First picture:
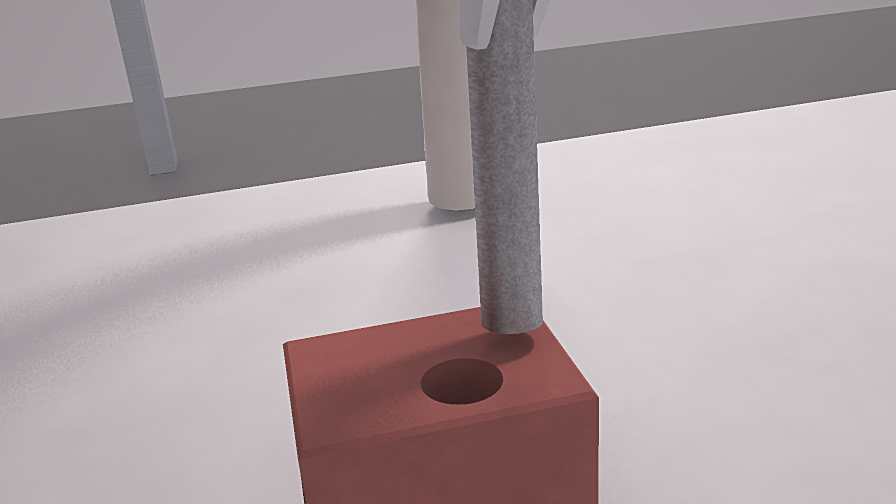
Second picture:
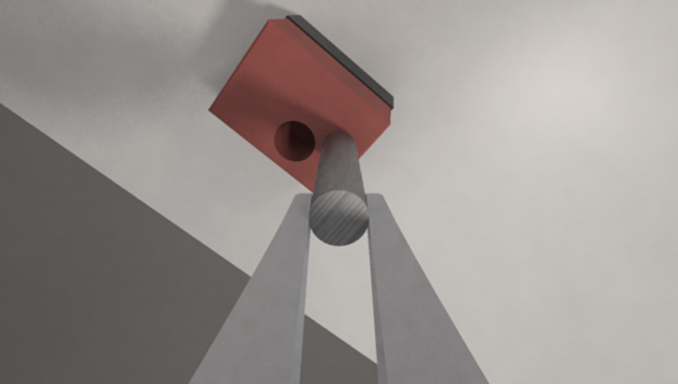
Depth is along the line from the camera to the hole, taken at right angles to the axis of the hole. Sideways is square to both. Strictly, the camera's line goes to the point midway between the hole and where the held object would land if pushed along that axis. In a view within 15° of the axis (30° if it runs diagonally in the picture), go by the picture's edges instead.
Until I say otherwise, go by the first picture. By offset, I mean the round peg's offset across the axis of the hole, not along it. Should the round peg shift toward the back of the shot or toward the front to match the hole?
Toward the front
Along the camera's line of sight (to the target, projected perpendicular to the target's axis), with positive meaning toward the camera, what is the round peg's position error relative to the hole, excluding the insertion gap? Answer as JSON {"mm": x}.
{"mm": -22.4}
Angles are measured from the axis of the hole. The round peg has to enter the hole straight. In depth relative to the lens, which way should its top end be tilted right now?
Toward the lens
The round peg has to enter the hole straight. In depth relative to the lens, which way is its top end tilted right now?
Away from the lens
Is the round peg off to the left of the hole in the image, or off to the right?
It's off to the right.
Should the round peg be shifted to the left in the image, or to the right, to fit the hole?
It should be shifted to the left.
